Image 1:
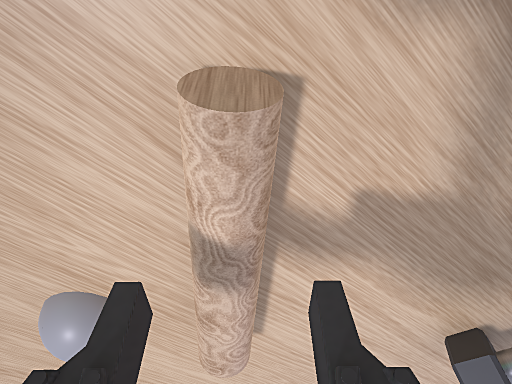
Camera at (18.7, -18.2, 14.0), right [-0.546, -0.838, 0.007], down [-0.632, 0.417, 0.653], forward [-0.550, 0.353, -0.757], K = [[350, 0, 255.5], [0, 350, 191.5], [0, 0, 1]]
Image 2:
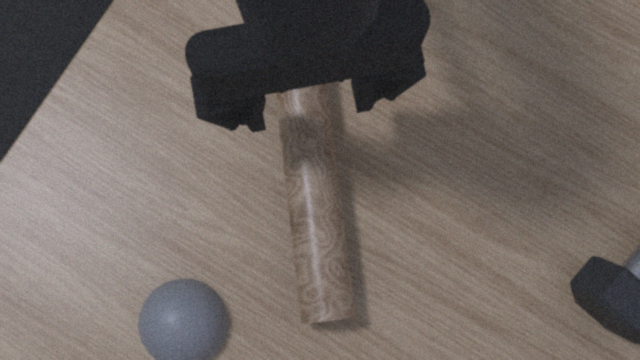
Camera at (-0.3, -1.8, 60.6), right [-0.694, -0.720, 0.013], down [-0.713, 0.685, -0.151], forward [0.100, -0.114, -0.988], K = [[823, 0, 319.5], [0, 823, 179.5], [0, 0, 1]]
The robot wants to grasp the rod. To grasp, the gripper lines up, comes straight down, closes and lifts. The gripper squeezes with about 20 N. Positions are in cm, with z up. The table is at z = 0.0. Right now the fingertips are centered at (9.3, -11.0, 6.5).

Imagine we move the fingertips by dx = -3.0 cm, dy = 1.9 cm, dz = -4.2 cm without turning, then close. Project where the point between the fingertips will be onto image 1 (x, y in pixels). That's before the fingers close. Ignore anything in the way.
(238, 266)

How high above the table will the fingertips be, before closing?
2.3 cm

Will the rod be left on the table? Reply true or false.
false

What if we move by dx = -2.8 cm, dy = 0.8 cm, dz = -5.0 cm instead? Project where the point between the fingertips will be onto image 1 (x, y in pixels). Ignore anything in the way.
(252, 244)

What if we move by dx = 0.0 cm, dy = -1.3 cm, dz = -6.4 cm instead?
(256, 178)

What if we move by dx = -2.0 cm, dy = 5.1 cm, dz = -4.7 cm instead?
(180, 268)

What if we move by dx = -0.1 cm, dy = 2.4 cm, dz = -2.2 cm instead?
(190, 273)
